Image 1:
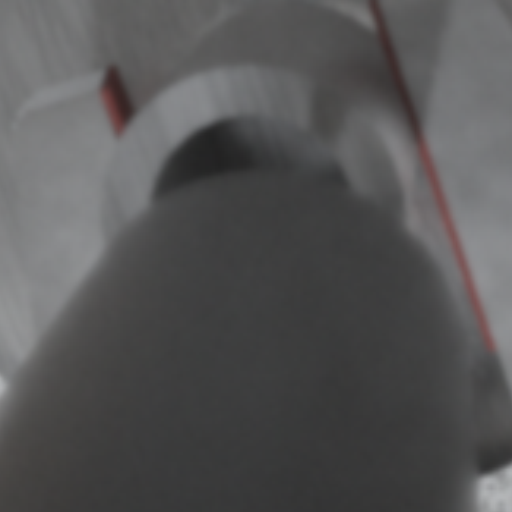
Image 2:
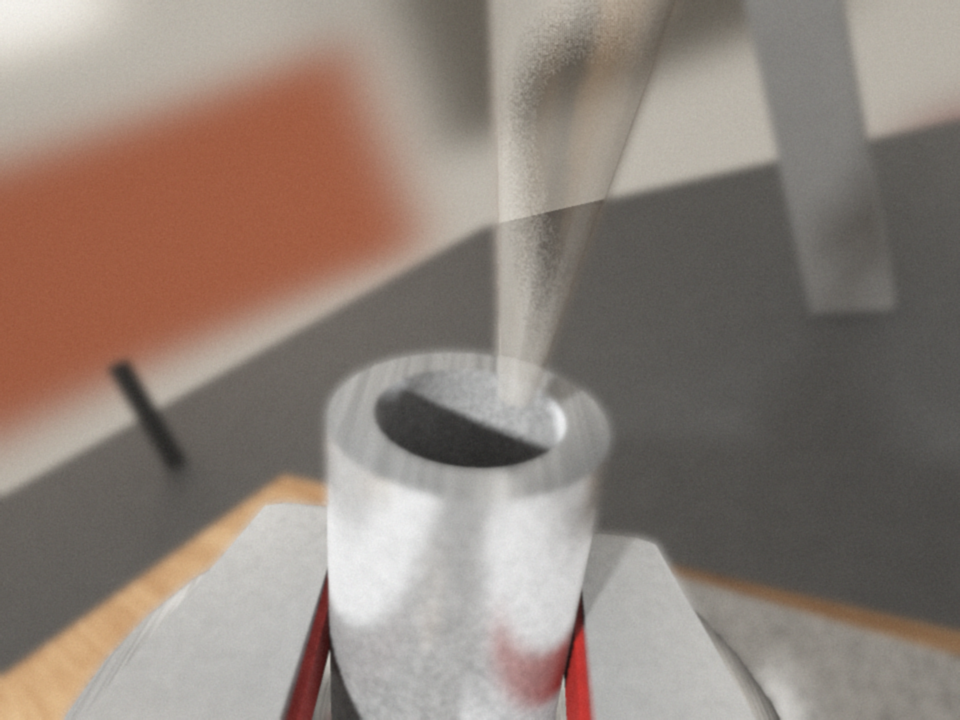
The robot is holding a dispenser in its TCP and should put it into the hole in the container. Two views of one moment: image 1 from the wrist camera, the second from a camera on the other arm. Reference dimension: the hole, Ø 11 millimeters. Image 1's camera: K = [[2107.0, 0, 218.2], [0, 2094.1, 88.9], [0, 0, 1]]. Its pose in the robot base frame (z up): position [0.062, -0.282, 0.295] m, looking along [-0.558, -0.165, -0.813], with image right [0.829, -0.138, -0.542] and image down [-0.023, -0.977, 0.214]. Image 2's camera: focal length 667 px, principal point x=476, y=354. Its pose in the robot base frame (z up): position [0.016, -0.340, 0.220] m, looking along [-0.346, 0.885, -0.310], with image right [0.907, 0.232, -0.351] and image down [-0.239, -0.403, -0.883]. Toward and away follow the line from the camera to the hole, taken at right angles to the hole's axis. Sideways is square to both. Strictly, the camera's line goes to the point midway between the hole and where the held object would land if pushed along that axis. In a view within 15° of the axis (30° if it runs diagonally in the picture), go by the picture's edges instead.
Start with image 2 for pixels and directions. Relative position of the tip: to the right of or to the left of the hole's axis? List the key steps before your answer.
Tip at x=516, y=398, hole at x=470, y=412
Gap along the axis ≈ 2.1 mm
Pushed straight in, it lands at x=512, y=431
Its miss has a component of 43.7 px to the right
Scale that way ≈ 17.67 px/mm
Offset = 43.7 / 17.67 = 2.5 mm
=> right
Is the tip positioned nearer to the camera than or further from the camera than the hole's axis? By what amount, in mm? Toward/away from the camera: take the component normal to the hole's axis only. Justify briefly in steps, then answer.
Image 2: tip at x=516, y=398, hole at x=470, y=412
Image 1: tip at x=301, y=242, hole at x=251, y=216
Let g be the gap along the axis, d the offset away from image 2's camera, and s the offset to the right in image 2
s ≈ 2.5 mm
In image 2 it looks 1.0 mm out along the axis: 0.86 g + 0.51 d - 0.02 s = 1.0
In image 1 it looks 0.2 mm out along the axis: 0.26 g - 0.74 d - 0.62 s = 0.2
Solving: g = 2.2 mm, d = -1.6 mm
=> nearer, 1.6 mm
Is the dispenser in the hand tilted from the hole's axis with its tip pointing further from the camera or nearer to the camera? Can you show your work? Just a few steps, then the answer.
If it were straight, the dispenser would be seen about 61° from end-on
It's seen about 63° from end-on
Its back end leans 63 - 61 = 2° further from the camera, so its tip points nearer to the camera
=> nearer
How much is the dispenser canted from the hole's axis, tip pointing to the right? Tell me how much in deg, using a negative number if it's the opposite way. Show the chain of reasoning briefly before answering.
Tip at x=516, y=398
10 mm back along its center line: x=546, y=215
If it were straight, that would be at x=539, y=215
The difference has a component of 7.8 px to the right
At about 20.92 px/mm, that's 7.8 / 20.92 = 0.4 mm
Its back end leans asin(0.4 / 10) = 2° that way, so its tip points to the left
=> -2
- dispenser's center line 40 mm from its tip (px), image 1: x=231, y=491
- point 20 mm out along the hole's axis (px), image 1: x=203, y=325
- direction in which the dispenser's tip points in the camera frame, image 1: [0.10, -0.14, 0.99]
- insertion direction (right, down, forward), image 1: [0.12, -0.18, 0.98]
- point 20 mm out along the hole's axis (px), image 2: x=505, y=28
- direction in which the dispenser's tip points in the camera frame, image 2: [-0.12, 0.91, 0.40]
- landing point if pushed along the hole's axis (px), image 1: x=305, y=232
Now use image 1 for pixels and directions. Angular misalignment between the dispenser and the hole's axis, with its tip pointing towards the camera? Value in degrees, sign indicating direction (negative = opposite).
-3
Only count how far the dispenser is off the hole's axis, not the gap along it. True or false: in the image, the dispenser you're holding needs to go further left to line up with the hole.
True
